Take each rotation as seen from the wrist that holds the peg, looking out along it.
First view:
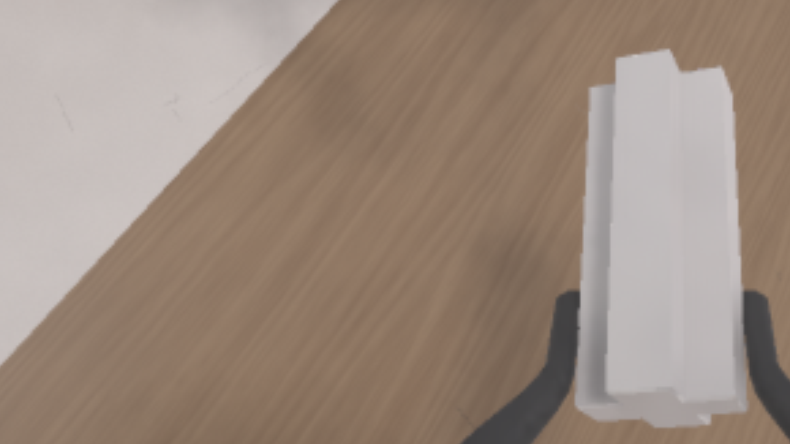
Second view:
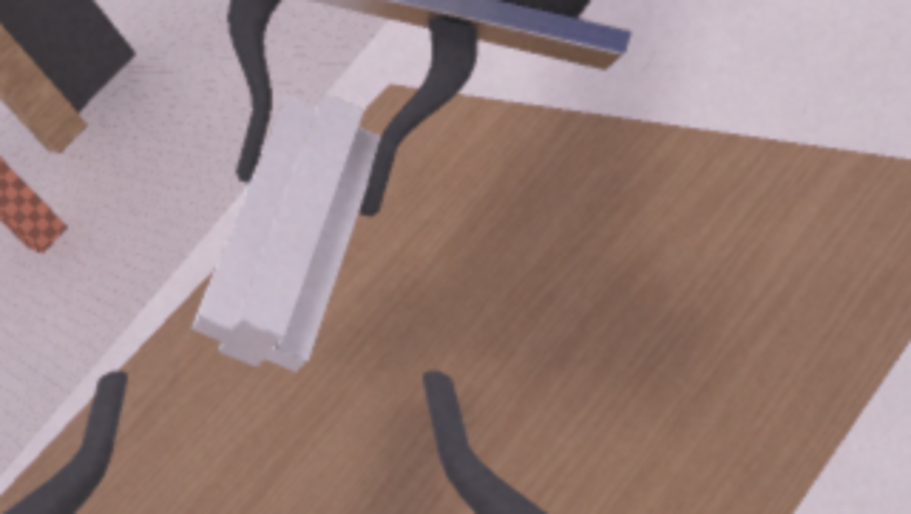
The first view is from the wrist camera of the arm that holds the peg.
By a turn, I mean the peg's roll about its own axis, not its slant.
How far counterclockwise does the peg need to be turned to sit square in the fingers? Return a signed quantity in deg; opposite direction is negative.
-16

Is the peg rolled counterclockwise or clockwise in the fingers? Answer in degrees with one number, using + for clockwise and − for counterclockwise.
-16
